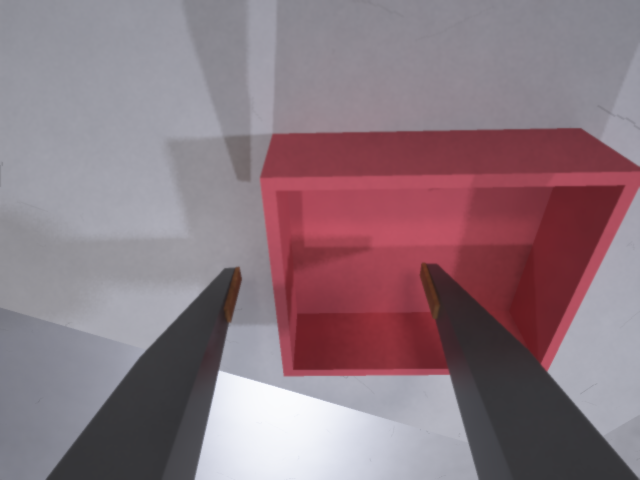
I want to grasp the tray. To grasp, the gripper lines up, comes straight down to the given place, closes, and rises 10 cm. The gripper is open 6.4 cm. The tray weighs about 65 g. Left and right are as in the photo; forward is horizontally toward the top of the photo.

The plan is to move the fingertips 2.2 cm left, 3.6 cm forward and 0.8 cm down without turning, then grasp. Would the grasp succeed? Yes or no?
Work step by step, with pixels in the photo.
Open fingertips: (165, 170) and (364, 164)
Their height above the table: 1.4 cm
Way in: a finger hits the tray at (374, 185).
Answer: No
